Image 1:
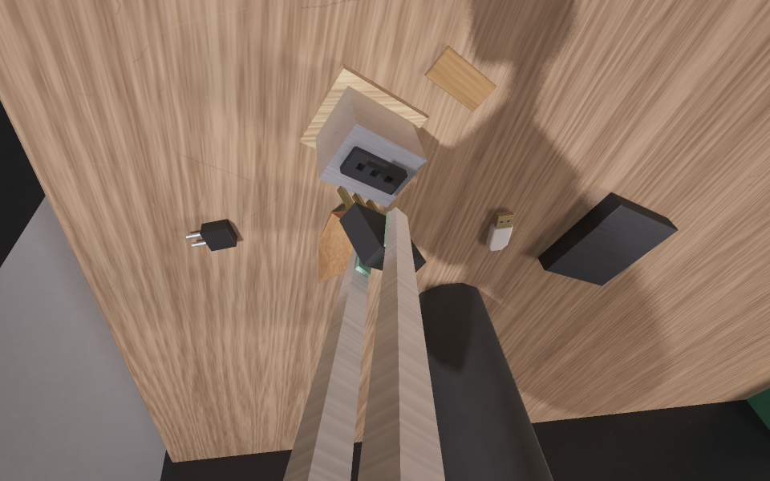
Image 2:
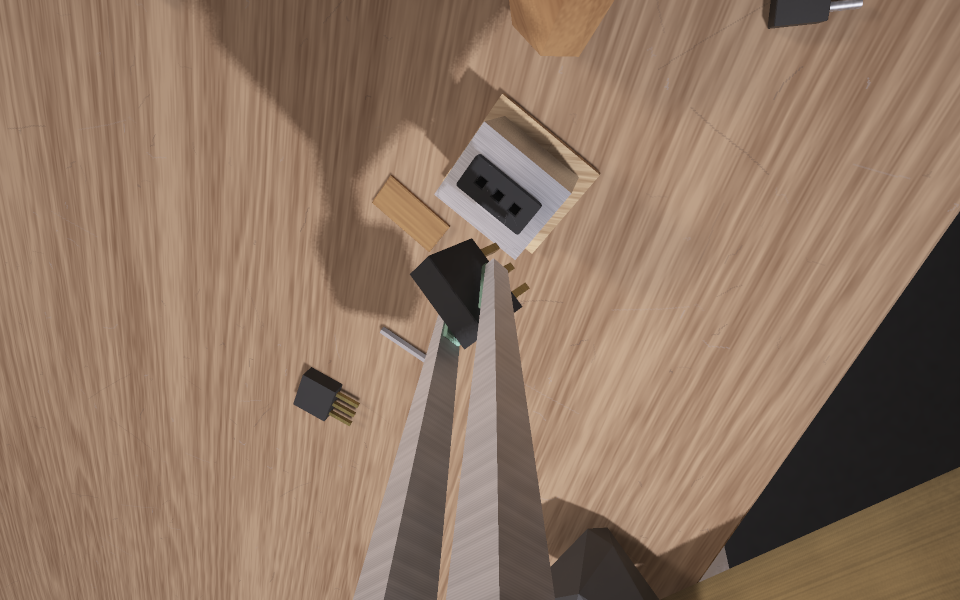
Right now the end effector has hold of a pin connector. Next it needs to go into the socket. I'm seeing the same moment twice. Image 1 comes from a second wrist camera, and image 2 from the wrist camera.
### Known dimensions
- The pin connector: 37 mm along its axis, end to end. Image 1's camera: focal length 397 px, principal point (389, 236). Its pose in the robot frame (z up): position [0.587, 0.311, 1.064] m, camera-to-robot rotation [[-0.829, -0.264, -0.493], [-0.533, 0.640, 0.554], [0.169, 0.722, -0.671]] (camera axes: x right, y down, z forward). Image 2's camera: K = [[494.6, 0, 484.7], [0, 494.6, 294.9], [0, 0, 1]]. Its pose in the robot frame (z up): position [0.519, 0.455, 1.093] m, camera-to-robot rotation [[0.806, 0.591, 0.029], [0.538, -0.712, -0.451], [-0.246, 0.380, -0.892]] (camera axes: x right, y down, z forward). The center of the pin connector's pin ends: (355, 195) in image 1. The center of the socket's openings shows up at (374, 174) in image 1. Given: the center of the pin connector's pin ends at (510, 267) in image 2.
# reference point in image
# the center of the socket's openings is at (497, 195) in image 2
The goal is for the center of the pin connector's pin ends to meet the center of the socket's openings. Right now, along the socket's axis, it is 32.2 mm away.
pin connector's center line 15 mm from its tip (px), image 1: (370, 221)
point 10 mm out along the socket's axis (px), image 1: (377, 187)
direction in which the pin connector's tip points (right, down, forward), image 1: [-0.43, -0.68, 0.59]
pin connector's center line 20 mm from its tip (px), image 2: (478, 285)
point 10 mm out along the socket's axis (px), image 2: (491, 201)
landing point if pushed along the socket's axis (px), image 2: (527, 239)
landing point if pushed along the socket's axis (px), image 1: (347, 148)
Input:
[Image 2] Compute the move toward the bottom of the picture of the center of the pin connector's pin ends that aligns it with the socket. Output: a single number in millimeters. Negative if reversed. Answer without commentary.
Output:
-16.0
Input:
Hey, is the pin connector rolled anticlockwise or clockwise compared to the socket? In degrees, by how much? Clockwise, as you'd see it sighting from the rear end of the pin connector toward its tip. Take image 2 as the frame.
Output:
10° clockwise
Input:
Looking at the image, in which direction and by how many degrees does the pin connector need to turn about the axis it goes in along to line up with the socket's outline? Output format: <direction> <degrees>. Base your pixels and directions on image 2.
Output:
counterclockwise 10
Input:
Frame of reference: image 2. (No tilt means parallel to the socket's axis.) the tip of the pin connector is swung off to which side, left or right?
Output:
right
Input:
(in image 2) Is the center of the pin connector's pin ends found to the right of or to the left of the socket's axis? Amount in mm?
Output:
11.7 mm right
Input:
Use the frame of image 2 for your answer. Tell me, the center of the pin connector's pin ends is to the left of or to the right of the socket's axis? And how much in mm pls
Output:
11.7 mm right
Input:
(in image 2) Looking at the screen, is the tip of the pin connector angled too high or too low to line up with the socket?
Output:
Too low
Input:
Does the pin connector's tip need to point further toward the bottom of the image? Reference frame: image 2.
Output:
No
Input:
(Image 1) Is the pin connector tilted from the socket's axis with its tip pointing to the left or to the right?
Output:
left
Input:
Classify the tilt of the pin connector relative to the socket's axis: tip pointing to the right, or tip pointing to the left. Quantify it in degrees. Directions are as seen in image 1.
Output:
15° left
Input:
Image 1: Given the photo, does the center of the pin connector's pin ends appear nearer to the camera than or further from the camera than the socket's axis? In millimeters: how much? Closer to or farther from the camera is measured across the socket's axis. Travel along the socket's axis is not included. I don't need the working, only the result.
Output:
17.0 mm nearer
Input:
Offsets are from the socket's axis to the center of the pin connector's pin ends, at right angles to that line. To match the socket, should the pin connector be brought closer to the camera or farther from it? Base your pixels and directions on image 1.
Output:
Farther
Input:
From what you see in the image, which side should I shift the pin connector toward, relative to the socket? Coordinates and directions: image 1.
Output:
The right
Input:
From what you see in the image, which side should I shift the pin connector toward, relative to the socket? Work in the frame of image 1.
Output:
The right
